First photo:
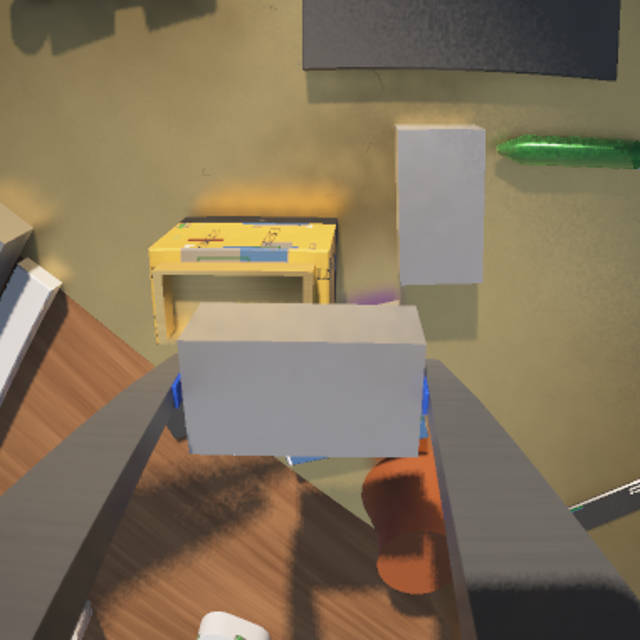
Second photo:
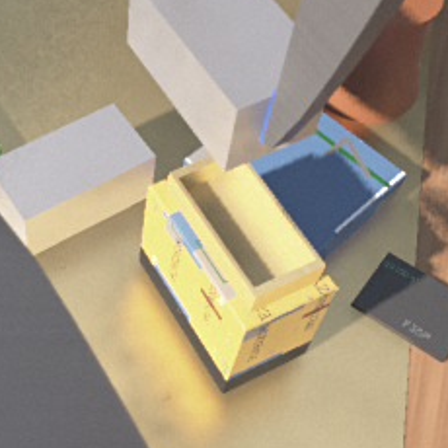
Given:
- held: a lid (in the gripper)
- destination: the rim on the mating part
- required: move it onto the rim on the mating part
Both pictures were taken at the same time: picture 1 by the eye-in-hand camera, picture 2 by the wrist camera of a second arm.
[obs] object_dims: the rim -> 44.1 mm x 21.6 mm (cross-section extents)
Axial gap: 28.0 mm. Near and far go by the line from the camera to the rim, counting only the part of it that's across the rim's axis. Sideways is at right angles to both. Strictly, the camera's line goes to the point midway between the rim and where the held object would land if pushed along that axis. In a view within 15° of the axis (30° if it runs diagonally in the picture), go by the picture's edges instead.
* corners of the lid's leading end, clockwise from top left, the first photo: [201, 302], [415, 305], [409, 407], [208, 404]
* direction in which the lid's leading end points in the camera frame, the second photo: [0.02, 0.53, 0.85]
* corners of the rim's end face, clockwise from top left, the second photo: [169, 172], [235, 144], [325, 265], [255, 298]
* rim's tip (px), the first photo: [232, 308]
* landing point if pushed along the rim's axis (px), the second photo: [204, 154]
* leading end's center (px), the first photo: [307, 356]
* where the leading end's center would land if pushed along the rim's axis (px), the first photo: [316, 314]
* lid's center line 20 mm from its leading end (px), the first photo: [301, 395]
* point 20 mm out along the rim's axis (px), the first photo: [216, 336]
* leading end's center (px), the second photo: [217, 87]
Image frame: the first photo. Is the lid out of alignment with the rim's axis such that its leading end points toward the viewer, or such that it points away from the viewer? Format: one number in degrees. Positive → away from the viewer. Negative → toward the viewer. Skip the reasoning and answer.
1
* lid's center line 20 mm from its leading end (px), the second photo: [227, 28]
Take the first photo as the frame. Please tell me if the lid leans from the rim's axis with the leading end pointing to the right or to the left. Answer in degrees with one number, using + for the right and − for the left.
-1
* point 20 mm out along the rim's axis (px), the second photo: [257, 173]
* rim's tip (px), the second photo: [245, 217]
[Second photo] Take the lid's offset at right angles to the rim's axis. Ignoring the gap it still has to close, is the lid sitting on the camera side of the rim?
No
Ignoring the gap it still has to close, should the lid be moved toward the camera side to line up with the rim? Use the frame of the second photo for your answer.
Yes
